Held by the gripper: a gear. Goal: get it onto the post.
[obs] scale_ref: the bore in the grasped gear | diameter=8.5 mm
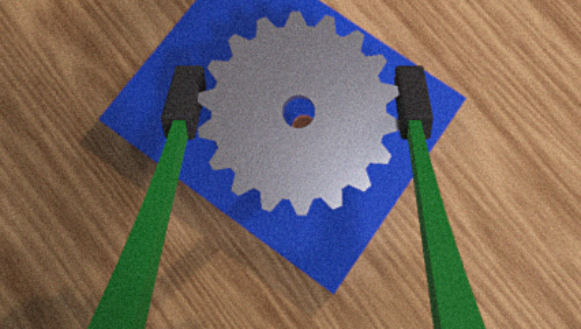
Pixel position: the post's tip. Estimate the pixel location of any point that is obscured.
(304, 126)

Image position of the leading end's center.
(299, 113)

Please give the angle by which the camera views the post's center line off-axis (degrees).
12

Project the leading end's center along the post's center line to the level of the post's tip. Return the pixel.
(301, 126)

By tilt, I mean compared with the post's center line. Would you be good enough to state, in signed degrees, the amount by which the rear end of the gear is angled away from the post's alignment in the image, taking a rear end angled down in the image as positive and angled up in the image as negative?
+9°

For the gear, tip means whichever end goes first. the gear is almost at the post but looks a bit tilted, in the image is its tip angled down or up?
its tip is angled up.

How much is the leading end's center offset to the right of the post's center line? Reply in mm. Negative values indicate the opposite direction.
-0.7

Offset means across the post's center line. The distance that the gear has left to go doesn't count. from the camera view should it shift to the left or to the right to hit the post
to the right
